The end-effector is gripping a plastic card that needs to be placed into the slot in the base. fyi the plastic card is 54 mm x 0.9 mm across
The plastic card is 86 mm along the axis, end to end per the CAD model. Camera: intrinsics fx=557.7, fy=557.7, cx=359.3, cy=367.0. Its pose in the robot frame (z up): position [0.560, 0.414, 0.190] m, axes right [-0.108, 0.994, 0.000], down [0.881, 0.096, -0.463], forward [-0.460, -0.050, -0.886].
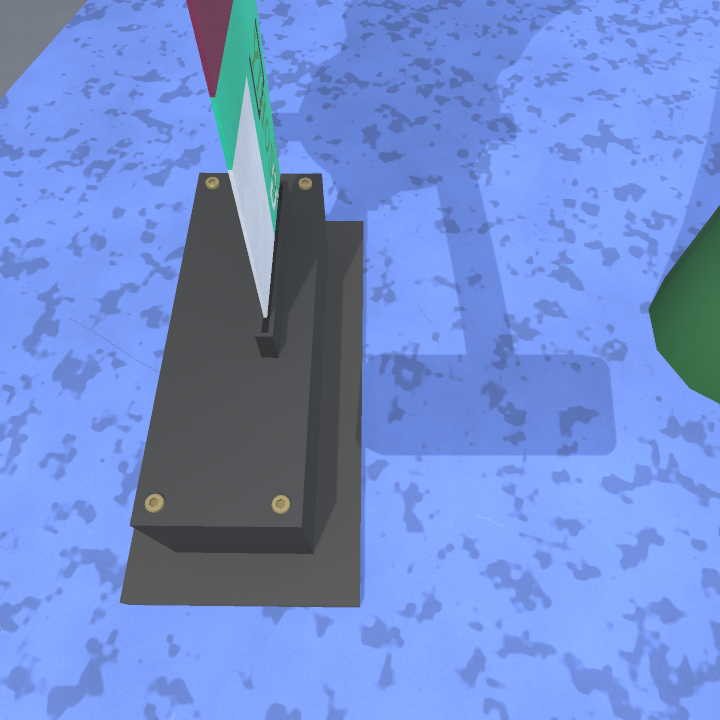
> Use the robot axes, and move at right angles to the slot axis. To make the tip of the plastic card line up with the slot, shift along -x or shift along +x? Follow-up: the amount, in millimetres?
+x, 2.8 mm

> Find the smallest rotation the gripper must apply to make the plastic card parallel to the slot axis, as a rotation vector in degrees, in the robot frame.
[1, 1, 0]

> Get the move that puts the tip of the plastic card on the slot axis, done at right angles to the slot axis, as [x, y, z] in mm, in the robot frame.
[2.8, 0.2, 0.0]

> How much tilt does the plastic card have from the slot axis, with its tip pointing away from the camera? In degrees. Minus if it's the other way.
0

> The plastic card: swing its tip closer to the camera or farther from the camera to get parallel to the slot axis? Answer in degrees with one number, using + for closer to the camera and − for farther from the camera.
0

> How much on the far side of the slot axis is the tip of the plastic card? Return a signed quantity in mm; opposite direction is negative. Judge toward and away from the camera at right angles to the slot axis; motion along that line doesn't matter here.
2.7

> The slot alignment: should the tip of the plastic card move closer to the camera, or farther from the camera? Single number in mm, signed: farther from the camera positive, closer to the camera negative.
-2.7

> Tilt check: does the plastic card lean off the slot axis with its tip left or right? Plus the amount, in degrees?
Left, 1 degree

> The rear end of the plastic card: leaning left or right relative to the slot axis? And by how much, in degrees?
Right, 1 degree
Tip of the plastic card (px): [272, 241]
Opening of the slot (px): [272, 252]
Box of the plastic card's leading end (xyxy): [264, 178, 280, 313]
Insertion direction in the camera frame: [0.00, 0.46, 0.89]
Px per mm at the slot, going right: 3.4
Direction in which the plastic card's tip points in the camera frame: [-0.02, 0.47, 0.88]
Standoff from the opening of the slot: 1.6 mm
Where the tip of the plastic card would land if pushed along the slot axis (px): [273, 244]
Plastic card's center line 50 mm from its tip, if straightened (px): [240, 87]
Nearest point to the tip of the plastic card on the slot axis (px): [271, 248]
